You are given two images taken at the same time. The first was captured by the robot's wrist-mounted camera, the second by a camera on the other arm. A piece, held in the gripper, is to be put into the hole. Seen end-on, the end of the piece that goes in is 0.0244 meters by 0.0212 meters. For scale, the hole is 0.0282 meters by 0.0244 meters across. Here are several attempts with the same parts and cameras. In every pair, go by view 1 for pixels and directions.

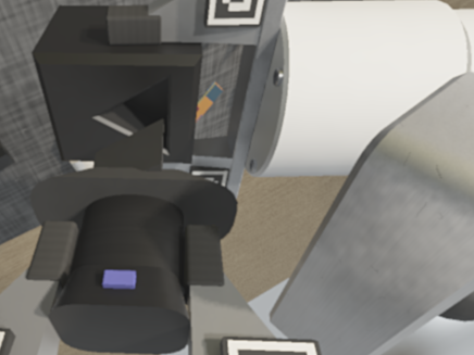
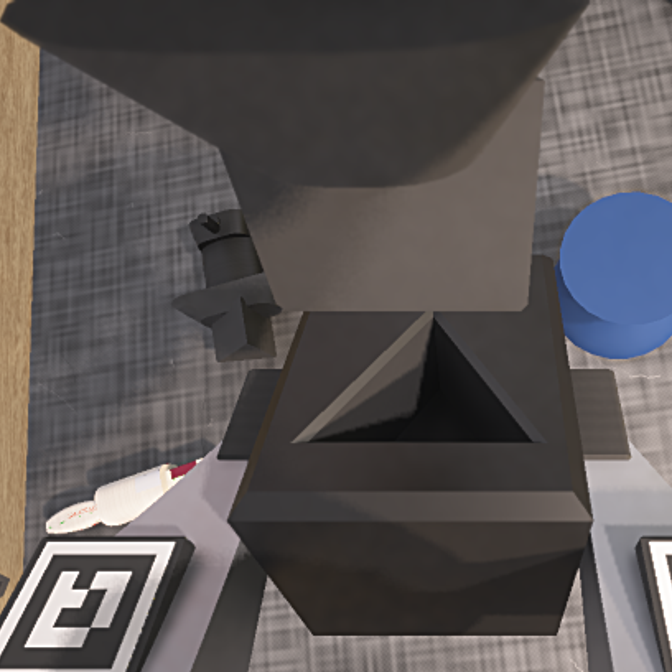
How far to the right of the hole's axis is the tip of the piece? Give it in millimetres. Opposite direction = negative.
0.0
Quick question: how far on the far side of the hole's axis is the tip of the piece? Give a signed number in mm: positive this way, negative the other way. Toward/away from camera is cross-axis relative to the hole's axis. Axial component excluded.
0.0
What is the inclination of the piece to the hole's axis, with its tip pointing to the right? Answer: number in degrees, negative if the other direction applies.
0
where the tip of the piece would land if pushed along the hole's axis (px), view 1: [144, 118]
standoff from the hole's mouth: 18.6 mm

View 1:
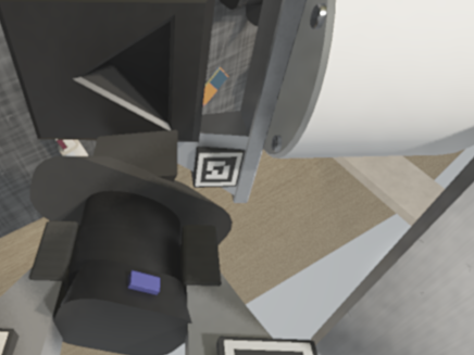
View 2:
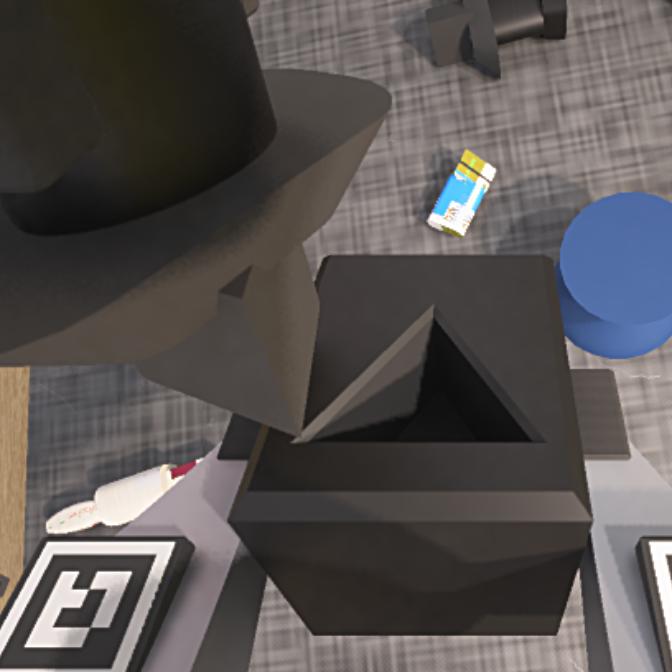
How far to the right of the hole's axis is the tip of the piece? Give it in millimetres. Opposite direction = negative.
2.9
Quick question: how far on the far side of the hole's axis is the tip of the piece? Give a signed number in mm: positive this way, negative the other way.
21.3
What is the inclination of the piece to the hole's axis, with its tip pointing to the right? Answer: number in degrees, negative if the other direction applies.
0
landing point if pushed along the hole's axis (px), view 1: [141, 145]
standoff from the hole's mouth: 2.9 mm

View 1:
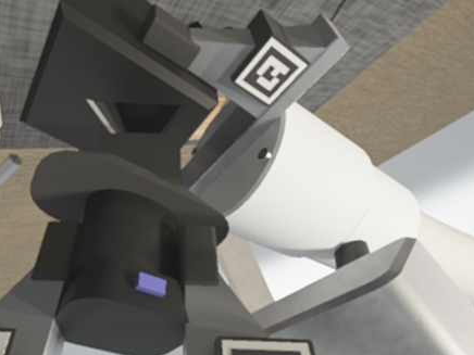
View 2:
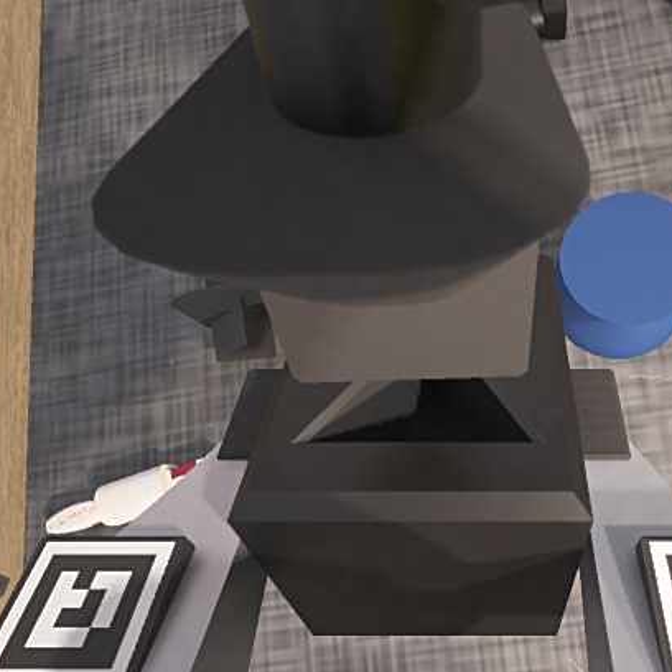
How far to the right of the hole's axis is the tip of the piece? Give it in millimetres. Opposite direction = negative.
2.2
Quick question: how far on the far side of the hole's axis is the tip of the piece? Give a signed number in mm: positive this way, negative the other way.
0.9
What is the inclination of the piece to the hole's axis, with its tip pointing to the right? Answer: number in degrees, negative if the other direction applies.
0
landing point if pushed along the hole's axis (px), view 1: [143, 130]
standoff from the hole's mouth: 11.3 mm

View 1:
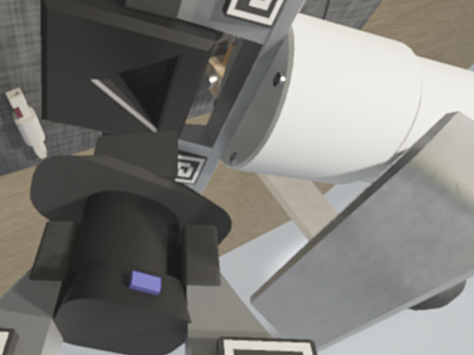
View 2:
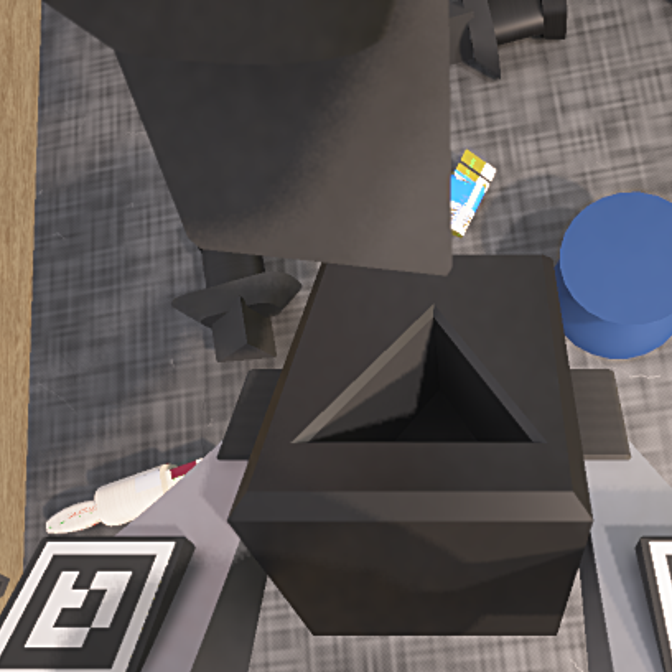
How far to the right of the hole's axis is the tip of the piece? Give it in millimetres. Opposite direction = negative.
-1.0
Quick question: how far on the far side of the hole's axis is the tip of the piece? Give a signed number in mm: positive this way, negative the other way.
5.7
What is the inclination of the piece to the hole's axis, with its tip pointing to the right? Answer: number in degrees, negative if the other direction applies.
3
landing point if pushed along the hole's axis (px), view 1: [141, 107]
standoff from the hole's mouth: 23.9 mm
